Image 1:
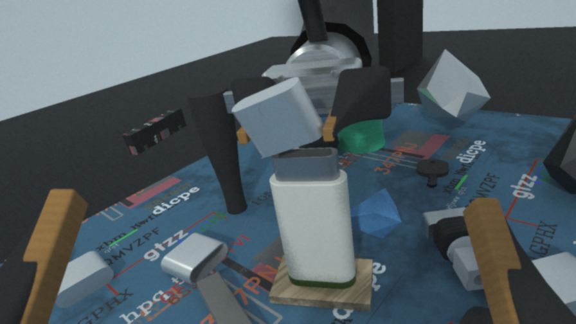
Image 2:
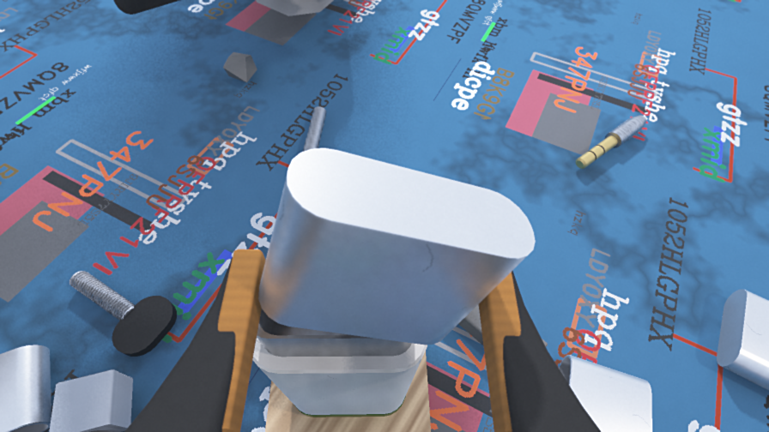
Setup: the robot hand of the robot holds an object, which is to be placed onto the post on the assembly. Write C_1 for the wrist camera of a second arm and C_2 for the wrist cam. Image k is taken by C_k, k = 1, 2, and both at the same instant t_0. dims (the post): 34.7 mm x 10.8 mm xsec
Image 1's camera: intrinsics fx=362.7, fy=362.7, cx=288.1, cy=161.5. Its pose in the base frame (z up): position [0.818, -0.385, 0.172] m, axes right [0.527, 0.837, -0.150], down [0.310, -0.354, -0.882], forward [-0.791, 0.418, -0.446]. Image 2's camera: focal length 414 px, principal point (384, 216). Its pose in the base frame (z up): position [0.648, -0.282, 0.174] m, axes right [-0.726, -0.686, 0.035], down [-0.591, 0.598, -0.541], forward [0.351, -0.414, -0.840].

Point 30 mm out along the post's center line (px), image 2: (320, 238)
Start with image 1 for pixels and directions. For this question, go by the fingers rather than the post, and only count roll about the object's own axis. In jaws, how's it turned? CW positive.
-1.5°
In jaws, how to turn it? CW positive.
+1.5°
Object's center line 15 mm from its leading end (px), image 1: (278, 118)
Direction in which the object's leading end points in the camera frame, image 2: [-0.34, 0.64, 0.69]
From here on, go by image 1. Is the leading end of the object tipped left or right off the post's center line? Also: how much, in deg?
19.8° right
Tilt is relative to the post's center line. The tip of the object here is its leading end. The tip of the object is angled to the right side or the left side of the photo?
It is angled to the right side.
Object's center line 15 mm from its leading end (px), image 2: (386, 259)
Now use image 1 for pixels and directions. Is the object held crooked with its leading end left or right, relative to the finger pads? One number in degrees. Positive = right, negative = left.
17.8
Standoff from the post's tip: 6.1 mm
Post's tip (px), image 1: (303, 153)
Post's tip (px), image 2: (334, 311)
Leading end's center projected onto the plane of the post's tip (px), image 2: (360, 314)
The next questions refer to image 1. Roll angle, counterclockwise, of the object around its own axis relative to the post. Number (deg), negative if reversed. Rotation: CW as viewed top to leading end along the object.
-1.2
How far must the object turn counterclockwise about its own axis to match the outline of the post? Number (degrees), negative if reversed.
1.2
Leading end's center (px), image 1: (292, 142)
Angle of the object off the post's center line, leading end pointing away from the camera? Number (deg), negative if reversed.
4.0
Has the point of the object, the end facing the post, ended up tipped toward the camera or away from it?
Away from it
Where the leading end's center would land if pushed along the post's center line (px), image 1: (294, 152)
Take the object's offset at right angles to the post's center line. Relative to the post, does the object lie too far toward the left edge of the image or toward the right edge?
It lies too far toward the left edge.
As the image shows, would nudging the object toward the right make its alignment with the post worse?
No
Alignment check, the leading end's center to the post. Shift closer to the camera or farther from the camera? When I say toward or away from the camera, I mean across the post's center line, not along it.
Closer
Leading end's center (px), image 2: (359, 303)
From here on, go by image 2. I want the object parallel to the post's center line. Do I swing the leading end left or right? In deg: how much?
19.1° right
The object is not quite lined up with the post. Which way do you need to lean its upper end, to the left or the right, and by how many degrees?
To the left, 19.1°
